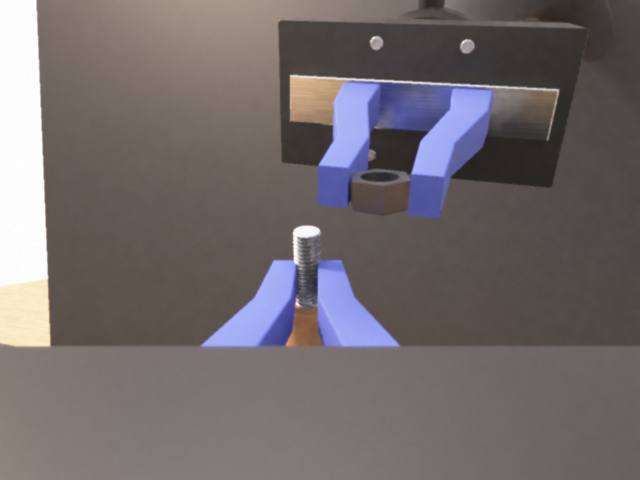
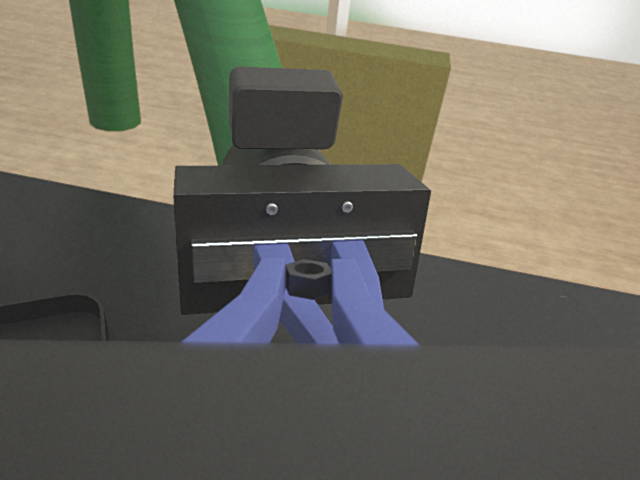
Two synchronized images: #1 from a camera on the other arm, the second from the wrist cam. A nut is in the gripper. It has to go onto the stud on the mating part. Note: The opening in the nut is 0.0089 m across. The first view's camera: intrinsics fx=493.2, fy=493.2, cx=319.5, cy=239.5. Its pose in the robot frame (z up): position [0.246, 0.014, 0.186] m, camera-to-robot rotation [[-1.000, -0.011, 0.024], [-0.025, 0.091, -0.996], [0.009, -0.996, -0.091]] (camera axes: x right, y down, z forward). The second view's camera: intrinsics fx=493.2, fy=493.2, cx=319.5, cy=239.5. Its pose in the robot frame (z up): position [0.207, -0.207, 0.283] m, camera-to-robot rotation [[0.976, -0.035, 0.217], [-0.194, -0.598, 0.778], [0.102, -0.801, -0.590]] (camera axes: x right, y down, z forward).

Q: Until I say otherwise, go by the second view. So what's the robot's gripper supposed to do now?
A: Tilt the nut's tail end 2° to the left and 2° away from the viewer, pivoting on its leading end. Move the nut 23.6 mm to the right and 16.1 mm toward the viewer. Then slide it straight on.
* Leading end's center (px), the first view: (379, 205)
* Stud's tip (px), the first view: (306, 231)
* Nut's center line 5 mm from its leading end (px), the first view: (379, 184)
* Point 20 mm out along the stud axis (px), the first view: (306, 163)
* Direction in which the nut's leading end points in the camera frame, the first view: [0.03, 0.93, 0.37]
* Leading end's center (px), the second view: (307, 289)
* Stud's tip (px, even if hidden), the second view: (386, 373)
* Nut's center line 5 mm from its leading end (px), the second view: (308, 274)
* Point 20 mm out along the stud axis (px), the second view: (391, 306)
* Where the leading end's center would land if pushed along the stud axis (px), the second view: (306, 339)
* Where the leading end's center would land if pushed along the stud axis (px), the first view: (375, 268)

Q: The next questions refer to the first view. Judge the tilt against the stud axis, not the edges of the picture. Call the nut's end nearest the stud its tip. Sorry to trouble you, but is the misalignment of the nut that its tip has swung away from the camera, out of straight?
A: No

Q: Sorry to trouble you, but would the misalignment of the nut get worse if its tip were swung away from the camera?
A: No
